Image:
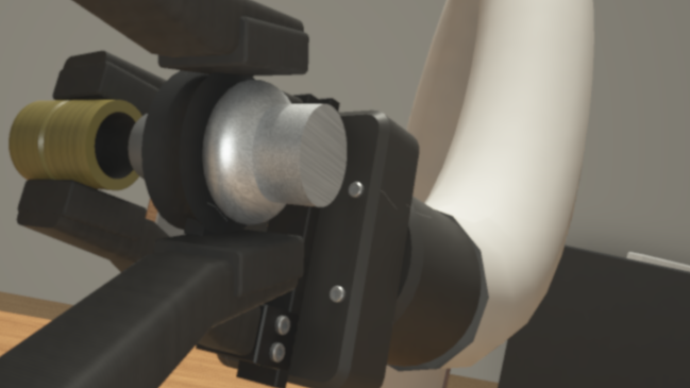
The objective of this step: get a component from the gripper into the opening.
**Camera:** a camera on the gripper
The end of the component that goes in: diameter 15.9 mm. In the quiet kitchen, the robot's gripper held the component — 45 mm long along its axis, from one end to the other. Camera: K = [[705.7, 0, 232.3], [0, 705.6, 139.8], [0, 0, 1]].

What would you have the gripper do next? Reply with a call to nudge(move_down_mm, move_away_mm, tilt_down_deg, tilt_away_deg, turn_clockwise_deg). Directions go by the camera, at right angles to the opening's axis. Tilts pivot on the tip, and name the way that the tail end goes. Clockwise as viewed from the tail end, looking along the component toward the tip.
nudge(0.0, 0.0, 0, 0, 0)
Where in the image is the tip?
[150, 146]
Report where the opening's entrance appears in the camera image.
[118, 145]
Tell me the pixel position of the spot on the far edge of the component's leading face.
[171, 147]
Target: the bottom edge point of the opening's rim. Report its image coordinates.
[117, 179]
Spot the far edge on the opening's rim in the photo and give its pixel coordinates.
[141, 146]
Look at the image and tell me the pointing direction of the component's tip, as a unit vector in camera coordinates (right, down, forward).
[-0.82, -0.03, 0.57]
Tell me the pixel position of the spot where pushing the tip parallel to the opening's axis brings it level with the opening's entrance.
[118, 145]
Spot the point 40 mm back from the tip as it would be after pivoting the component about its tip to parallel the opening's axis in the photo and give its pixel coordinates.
[303, 153]
